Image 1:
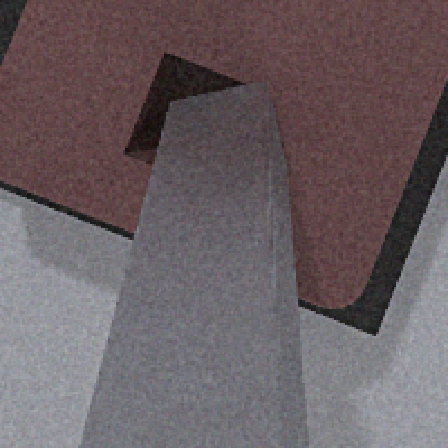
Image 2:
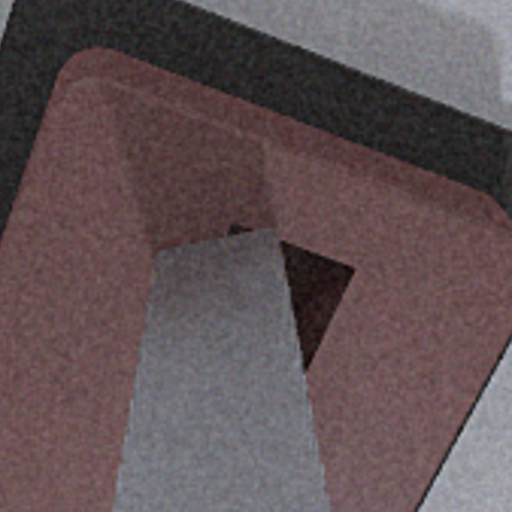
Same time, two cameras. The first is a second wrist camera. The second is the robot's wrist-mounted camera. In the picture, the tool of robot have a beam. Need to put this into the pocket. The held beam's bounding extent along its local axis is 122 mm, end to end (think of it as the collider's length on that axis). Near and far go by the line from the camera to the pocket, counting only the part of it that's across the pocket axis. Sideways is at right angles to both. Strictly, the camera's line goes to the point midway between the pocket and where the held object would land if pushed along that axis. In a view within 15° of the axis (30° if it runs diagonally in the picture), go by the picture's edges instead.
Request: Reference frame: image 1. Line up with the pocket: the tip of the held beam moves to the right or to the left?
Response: left
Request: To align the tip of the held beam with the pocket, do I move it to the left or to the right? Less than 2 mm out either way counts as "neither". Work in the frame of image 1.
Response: left
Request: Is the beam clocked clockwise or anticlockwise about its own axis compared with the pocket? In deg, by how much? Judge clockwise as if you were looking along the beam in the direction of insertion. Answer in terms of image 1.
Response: anticlockwise, 34°
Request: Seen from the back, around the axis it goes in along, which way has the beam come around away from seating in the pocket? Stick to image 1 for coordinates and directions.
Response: Counterclockwise
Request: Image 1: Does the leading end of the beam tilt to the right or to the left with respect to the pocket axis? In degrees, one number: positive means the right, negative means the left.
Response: -5
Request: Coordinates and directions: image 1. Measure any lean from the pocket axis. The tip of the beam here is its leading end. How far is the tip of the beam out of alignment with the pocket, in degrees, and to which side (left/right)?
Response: 5 degrees, left
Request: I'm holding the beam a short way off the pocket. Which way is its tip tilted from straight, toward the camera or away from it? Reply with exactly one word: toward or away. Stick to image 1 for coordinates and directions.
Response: toward
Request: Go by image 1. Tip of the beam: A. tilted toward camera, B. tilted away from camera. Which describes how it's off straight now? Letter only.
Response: A
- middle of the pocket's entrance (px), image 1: (194, 122)
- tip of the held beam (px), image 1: (228, 139)
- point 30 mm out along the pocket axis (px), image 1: (172, 169)
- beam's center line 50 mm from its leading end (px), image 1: (218, 267)
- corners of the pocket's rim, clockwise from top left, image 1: (164, 51), (266, 91), (225, 194), (123, 154)
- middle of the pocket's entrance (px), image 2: (267, 305)
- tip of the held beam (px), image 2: (227, 298)
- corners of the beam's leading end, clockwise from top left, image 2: (153, 251), (276, 225), (299, 344), (179, 368)
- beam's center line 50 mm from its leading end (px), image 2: (230, 409)
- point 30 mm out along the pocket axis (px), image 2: (287, 382)
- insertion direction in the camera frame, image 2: [0.00, -0.46, 0.89]
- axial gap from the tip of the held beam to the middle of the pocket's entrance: 3.2 mm
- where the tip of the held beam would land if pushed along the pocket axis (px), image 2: (225, 291)
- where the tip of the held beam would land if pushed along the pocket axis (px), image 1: (229, 135)
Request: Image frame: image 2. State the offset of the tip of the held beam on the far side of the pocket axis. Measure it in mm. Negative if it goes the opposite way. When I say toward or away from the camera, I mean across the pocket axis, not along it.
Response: -4.0
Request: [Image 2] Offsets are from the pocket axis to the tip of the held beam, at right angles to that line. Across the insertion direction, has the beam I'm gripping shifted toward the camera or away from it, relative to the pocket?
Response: It has shifted toward the camera.
